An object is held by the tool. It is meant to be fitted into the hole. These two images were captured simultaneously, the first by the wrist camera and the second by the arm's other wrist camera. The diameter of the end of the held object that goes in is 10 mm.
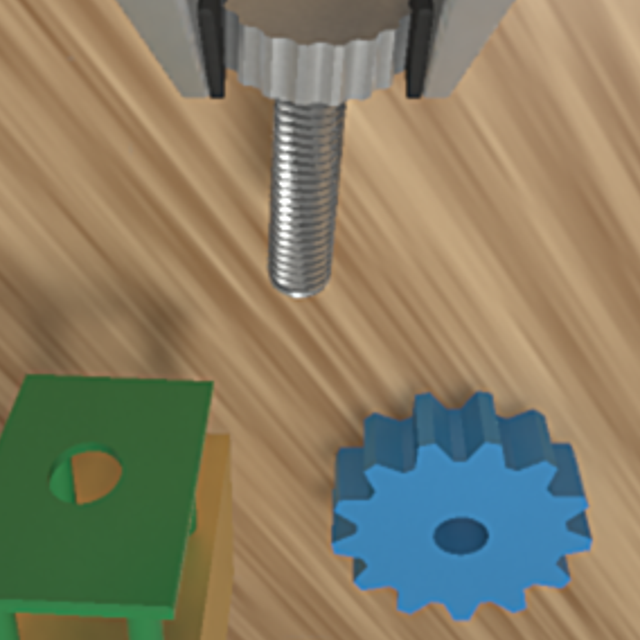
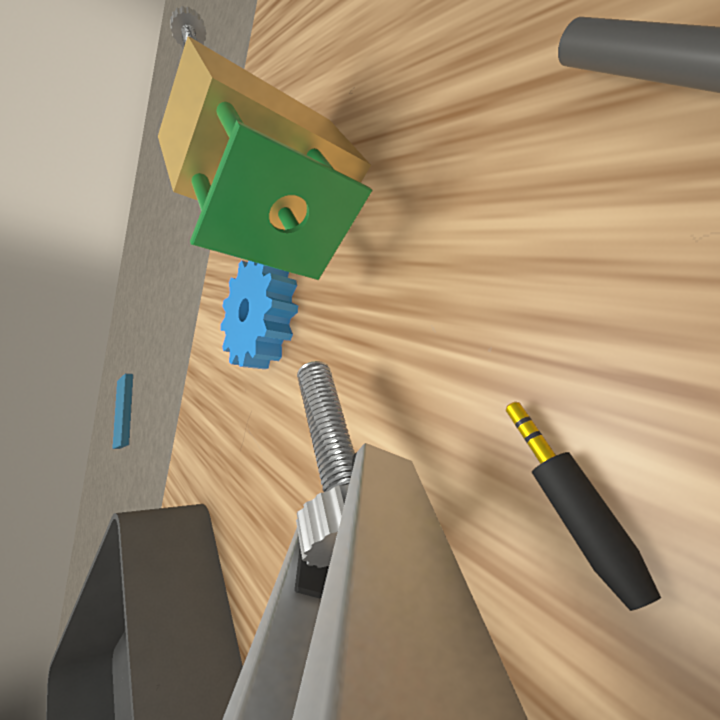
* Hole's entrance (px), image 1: [85, 471]
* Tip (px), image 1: [298, 274]
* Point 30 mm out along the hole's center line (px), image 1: [67, 316]
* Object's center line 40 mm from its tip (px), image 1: [313, 59]
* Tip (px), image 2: [313, 371]
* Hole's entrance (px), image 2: [289, 214]
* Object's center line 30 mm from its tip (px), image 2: [337, 462]
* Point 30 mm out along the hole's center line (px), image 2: [328, 282]
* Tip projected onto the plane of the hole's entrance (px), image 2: [286, 312]
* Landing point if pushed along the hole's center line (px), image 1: [297, 403]
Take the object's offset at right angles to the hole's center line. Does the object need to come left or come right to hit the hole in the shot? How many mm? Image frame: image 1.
Left, 33.5 mm
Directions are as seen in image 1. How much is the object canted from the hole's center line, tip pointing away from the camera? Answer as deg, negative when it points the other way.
+8
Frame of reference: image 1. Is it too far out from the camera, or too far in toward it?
Too far out from the camera, 8.8 mm.
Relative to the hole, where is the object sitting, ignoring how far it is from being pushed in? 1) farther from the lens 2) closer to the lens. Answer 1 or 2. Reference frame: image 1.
1
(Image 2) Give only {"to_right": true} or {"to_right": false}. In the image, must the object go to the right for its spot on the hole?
{"to_right": true}
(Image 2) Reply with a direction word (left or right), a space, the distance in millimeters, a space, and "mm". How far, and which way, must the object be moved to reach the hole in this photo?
right 13.5 mm
